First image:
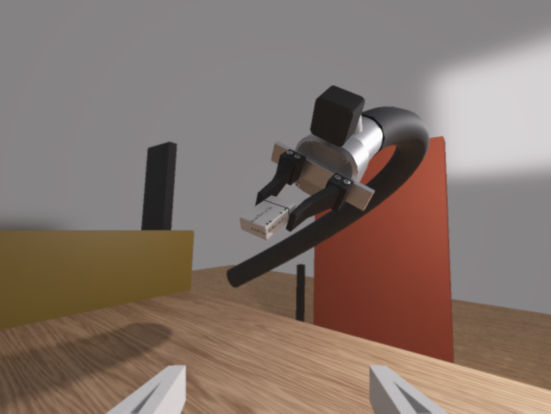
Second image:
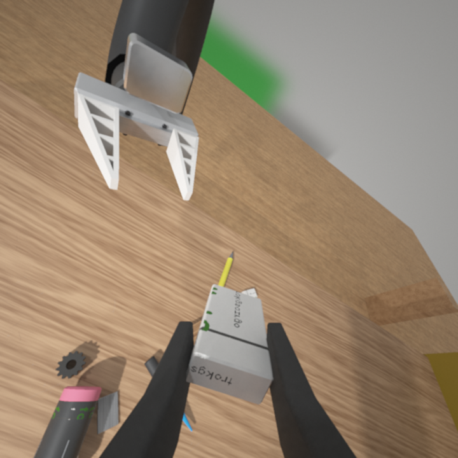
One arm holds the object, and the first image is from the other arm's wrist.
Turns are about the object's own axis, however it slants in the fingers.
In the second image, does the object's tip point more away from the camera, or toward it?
Away
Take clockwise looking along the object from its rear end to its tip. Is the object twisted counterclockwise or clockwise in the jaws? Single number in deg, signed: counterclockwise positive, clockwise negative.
-18
